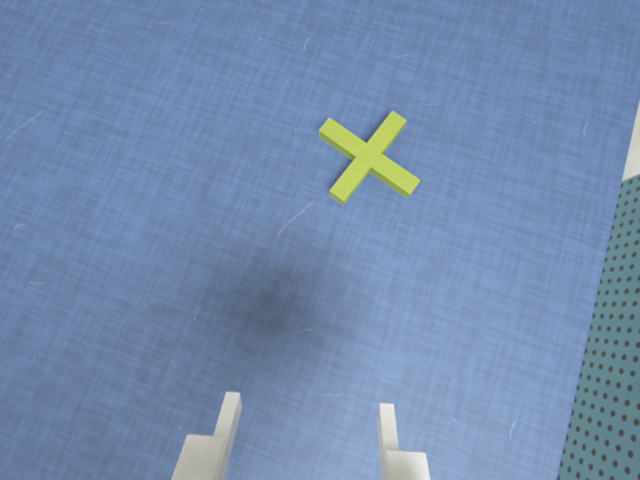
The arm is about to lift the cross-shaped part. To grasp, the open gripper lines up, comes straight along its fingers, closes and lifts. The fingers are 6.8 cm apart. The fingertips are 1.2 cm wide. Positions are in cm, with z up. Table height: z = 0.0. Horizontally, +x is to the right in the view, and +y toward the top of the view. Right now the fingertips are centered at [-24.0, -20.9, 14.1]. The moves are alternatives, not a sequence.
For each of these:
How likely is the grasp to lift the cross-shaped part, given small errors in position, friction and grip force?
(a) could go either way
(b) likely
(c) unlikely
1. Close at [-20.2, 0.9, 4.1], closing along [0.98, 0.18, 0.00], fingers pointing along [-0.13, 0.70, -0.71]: c
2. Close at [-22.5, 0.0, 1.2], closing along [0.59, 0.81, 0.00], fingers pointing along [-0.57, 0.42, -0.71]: b
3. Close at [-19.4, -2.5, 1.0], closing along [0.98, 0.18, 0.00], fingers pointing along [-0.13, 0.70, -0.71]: c
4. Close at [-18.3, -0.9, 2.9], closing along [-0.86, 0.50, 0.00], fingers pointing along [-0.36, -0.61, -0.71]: c
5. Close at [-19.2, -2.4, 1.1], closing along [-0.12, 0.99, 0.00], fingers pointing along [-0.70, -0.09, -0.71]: c
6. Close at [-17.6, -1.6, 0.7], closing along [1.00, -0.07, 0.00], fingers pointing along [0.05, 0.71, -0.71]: c
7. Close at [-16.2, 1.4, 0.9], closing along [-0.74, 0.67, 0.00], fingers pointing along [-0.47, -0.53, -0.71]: b
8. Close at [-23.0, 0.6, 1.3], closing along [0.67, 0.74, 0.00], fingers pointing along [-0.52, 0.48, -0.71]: b
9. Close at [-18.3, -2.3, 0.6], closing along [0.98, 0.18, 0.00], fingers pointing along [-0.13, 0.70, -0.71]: c
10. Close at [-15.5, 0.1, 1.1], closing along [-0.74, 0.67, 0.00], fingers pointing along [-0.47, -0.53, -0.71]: b
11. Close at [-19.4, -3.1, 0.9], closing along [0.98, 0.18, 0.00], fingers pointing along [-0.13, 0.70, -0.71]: c
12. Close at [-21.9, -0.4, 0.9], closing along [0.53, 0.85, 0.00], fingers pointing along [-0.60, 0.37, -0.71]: b
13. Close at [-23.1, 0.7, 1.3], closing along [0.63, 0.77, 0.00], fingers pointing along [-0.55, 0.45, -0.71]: b
